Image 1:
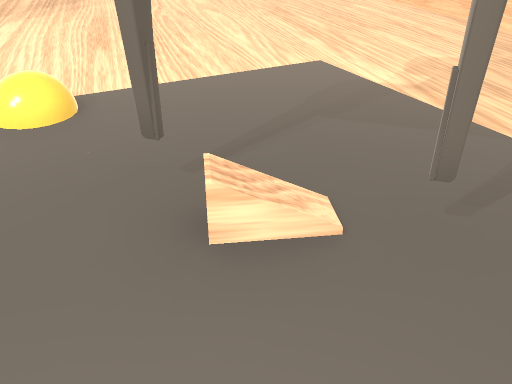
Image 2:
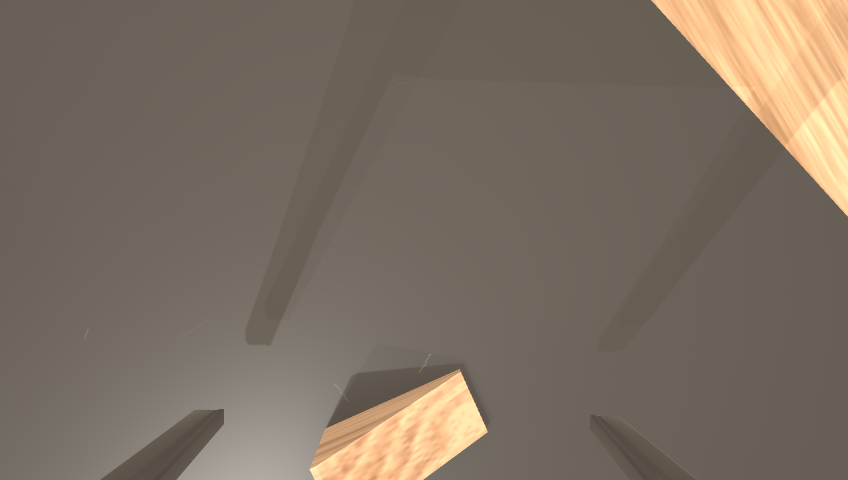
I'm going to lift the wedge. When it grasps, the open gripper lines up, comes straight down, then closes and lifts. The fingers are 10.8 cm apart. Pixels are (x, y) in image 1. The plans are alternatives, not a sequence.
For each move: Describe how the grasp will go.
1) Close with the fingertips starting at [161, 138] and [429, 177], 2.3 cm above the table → The fingers miss it, and close on air.
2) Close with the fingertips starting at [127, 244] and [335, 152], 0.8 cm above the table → It slips out as the fingers close.
